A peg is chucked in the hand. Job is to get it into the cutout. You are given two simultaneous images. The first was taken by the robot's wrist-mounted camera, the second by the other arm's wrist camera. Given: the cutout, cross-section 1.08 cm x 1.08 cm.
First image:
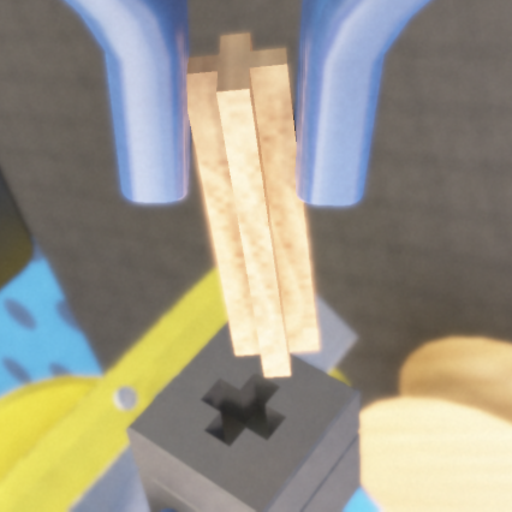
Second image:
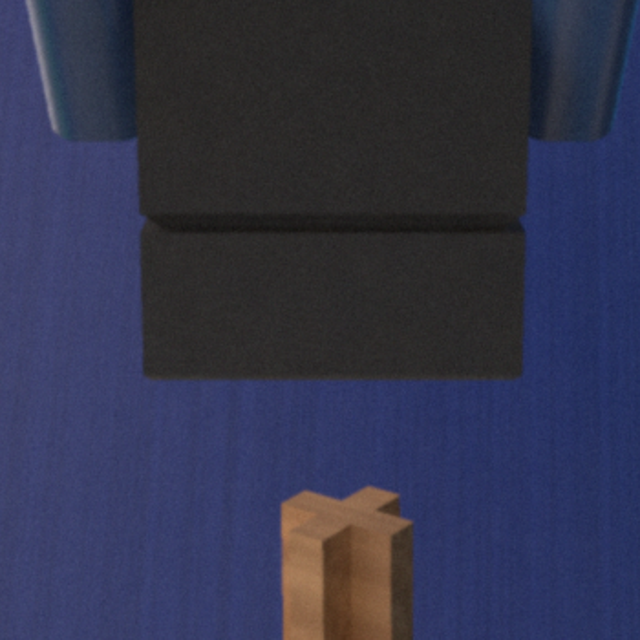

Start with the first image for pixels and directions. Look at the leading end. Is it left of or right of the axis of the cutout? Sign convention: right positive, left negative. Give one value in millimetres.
+5
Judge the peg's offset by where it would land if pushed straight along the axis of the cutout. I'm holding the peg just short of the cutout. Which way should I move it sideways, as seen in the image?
Left.
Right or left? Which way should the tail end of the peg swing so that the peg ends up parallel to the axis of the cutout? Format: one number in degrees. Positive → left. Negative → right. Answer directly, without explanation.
-2
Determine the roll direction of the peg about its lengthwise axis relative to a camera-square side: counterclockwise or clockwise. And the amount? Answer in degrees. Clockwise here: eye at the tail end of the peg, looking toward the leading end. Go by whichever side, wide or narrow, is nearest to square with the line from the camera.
Clockwise, 6°
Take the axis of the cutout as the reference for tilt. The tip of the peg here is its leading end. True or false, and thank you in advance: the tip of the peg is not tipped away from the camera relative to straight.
True
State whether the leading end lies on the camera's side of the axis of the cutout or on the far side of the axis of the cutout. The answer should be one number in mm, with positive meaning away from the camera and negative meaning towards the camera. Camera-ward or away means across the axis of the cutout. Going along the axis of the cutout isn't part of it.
-3
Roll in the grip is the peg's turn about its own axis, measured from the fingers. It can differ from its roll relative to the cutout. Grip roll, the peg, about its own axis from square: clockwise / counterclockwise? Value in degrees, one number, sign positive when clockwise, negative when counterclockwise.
0
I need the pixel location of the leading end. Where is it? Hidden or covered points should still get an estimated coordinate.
[277, 343]
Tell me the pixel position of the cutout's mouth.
[242, 408]
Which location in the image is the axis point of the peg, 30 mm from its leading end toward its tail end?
[244, 132]
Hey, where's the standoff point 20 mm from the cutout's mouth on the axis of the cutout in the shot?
[226, 304]
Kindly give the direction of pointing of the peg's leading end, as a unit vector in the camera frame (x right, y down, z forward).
[0.14, 0.78, 0.61]
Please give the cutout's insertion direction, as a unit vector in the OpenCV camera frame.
[0.11, 0.76, 0.64]
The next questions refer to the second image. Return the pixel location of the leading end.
[346, 512]
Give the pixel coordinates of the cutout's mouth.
[332, 320]
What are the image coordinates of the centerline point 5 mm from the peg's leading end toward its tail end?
[346, 579]
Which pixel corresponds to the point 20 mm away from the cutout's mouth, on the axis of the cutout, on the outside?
[332, 605]
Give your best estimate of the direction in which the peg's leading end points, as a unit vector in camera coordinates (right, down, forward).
[-0.01, -0.99, -0.14]
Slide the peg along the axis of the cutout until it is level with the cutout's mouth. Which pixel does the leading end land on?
[346, 291]
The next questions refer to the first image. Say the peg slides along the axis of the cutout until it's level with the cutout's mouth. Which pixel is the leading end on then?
[285, 425]
